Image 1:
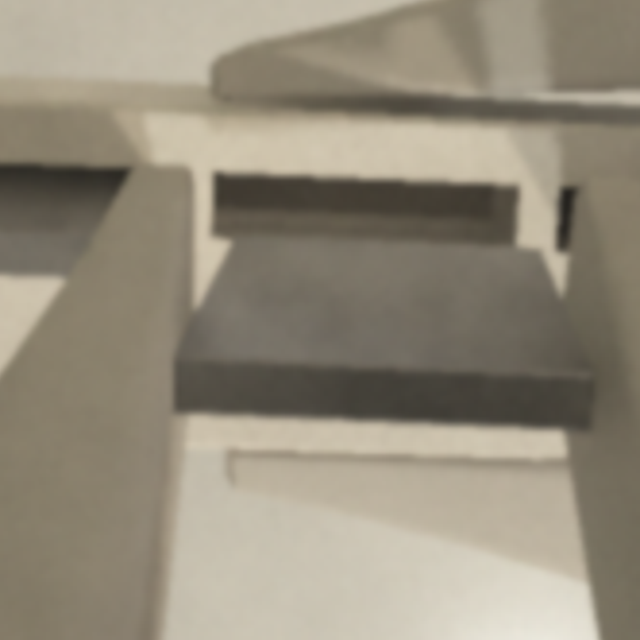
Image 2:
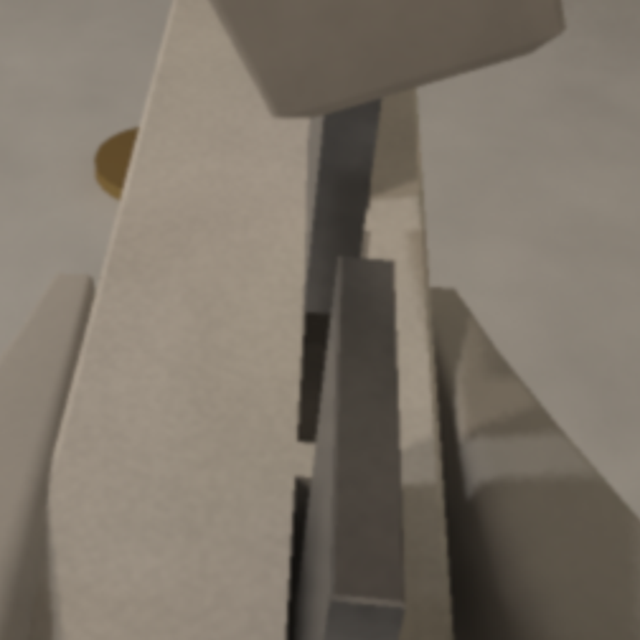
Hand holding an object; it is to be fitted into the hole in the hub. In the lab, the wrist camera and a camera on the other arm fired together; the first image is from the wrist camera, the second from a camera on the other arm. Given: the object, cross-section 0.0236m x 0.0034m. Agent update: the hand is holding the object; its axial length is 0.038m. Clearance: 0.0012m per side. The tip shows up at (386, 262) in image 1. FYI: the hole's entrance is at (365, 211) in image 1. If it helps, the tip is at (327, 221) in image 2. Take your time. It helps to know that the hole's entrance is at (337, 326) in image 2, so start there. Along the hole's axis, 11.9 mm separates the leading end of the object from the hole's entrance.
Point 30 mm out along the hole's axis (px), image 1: (398, 291)
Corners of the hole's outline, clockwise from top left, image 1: (212, 171), (520, 184), (516, 251), (209, 239)
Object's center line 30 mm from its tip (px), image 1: (382, 360)
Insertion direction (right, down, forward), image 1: [-0.06, -0.12, 0.99]
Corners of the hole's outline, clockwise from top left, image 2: (309, 226), (370, 231), (372, 448), (296, 441)
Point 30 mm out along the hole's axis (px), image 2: (377, 5)
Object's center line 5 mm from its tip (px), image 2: (333, 165)
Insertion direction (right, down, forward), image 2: [-0.03, 0.76, 0.65]
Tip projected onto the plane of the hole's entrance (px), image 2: (315, 331)
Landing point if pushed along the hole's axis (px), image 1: (374, 233)
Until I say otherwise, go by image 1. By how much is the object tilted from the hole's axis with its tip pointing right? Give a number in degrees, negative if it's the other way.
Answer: 5
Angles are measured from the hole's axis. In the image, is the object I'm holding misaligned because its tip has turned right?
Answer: Yes
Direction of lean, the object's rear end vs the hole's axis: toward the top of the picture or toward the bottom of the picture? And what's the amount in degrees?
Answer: Up, 1 degree
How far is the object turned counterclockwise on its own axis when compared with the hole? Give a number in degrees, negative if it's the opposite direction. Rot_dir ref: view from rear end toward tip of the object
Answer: 1
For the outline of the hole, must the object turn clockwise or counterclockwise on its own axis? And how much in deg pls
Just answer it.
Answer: Clockwise, 1 degree
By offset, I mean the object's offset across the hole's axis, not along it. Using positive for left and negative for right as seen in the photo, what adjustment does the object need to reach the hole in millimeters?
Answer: +0.7 mm
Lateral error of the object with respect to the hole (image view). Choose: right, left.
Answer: Right
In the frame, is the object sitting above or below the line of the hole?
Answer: Below
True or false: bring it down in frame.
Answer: False
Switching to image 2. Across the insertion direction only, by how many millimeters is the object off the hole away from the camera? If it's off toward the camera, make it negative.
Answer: -0.9 mm
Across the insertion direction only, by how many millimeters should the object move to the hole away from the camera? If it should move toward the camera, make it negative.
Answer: +0.9 mm
